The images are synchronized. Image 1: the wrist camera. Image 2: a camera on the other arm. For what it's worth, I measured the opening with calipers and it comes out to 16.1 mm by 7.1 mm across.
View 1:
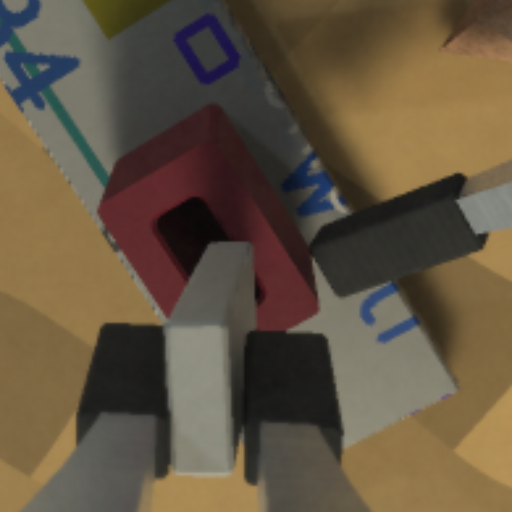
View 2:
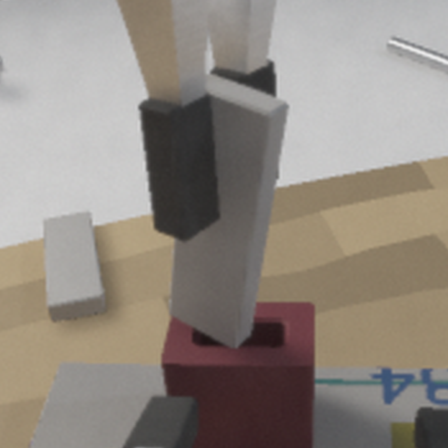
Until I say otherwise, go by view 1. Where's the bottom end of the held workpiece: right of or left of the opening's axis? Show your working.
Tip at (232, 298), opening at (208, 259)
Gap along the axis ≈ 1.7 mm
Pushed straight in, it lands at (232, 293)
Its miss has a component of 25.4 px right
Scale that way ≈ 7.84 px/mm
Offset = 25.4 / 7.84 = 3.2 mm
So: Right
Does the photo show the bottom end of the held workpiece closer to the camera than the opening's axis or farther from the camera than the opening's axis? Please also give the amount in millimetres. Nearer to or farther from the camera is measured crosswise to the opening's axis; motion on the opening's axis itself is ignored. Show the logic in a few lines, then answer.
View 1: tip at (232, 298), opening at (208, 259)
View 2: tip at (209, 324), opening at (240, 331)
Let g be the gap along the axis, d the offset away from view 1's camera, and s the offset to the right in view 1
s ≈ 3.2 mm
In view 1 it looks 4.7 mm out along the axis: 0.33 g + 0.94 d - 0.03 s = 4.7
In view 2 it looks 1.6 mm out along the axis: 0.77 g + 0.41 d - 0.48 s = 1.6
Solving: g = 1.7 mm, d = 4.5 mm
So: Farther, 4.5 mm
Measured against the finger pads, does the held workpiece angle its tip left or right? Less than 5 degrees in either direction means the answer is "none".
none
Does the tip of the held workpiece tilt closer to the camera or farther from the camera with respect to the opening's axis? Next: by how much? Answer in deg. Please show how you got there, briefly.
If it were straight, the held workpiece would be seen about 21° from end-on
It's seen about 12° from end-on
Its rear end leans 21 - 12 = 9° closer to the camera, so its tip points farther from the camera
So: Farther, 9 degrees
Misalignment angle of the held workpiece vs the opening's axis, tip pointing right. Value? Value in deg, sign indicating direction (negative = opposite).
4
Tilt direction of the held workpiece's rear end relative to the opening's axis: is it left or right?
Left
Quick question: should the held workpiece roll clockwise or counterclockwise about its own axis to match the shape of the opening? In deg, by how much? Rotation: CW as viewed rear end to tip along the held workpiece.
Counterclockwise, 29 degrees
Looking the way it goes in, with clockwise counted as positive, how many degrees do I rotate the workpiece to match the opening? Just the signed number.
-29
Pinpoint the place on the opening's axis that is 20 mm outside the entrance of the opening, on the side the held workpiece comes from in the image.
(204, 317)
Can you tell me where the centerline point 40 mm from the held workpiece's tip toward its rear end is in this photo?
(204, 384)
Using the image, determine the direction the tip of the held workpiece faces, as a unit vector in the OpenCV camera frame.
[0.18, -0.12, 0.98]
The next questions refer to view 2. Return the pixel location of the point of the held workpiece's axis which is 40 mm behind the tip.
(234, 123)
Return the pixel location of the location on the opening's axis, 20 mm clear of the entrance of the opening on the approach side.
(234, 238)
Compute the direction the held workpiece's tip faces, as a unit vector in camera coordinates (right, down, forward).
[-0.11, 0.75, 0.65]
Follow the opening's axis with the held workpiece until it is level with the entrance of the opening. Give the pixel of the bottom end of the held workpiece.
(209, 332)
